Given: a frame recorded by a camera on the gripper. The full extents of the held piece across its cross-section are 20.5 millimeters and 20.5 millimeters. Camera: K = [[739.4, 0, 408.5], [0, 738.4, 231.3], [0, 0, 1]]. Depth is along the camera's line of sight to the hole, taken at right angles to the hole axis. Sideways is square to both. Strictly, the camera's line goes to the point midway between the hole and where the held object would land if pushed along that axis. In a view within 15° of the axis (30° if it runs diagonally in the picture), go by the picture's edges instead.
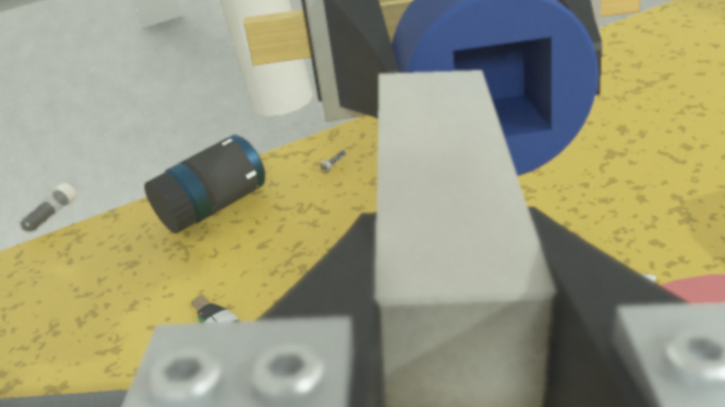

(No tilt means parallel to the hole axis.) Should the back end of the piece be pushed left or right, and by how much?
Right, 6°
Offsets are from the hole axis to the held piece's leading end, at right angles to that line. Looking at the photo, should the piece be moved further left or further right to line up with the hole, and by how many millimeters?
Further right, 16.3 mm
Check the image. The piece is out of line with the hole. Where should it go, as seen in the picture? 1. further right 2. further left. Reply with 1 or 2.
1
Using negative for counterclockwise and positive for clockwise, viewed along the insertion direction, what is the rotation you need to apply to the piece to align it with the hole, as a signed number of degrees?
-4°
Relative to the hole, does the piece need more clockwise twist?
No.
